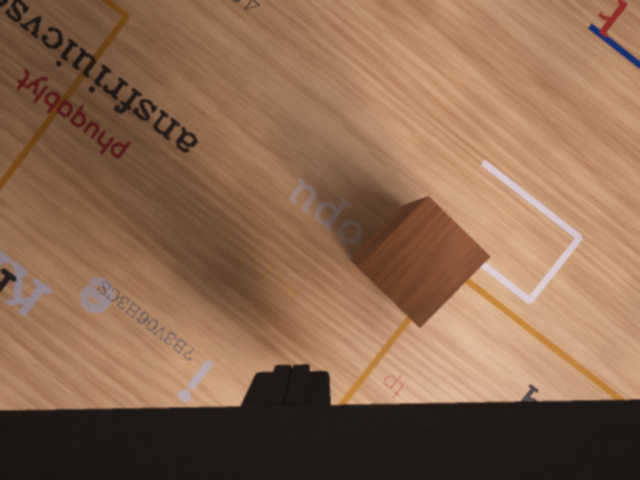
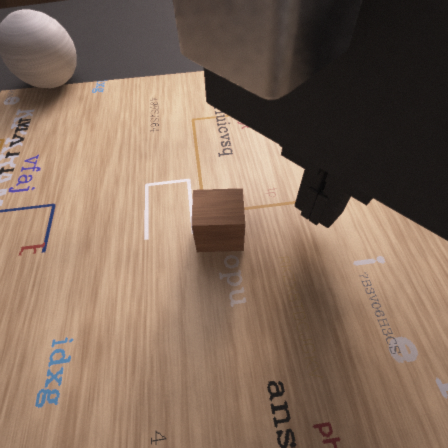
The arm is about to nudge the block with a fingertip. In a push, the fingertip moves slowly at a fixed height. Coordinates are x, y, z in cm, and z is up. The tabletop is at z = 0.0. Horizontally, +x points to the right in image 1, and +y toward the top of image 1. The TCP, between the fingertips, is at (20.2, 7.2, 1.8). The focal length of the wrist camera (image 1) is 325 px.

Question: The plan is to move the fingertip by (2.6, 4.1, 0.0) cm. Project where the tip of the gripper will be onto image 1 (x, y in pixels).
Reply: (377, 260)

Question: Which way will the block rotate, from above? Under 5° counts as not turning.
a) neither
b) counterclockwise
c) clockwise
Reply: c

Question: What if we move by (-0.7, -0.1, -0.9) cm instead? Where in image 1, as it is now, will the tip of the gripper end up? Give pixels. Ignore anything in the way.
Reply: (273, 385)
